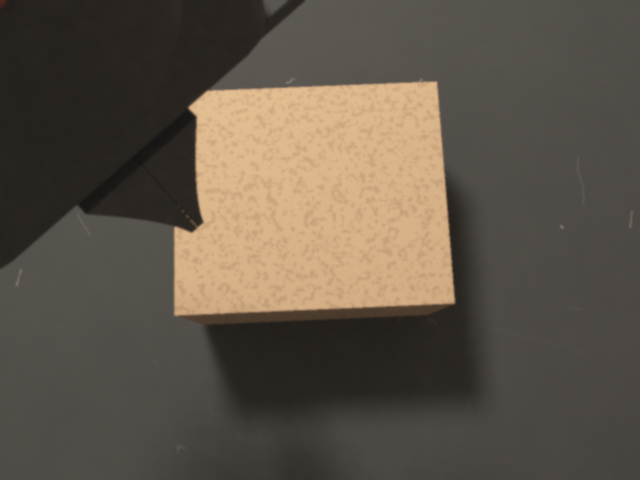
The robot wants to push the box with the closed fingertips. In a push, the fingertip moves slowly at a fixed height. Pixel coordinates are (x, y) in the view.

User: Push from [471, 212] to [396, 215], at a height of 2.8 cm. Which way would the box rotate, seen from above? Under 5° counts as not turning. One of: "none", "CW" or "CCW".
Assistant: none
